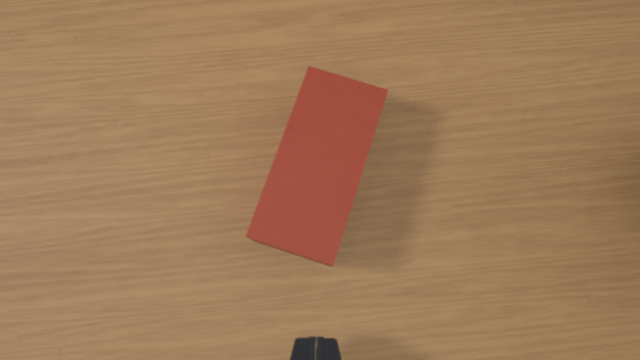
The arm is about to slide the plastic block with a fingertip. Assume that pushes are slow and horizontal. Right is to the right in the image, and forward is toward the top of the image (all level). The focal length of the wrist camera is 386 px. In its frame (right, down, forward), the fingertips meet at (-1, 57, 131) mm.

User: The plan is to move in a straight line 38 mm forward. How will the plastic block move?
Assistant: It slides along with almost no turn.

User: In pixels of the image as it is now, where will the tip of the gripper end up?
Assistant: (317, 233)

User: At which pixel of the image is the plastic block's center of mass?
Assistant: (319, 166)
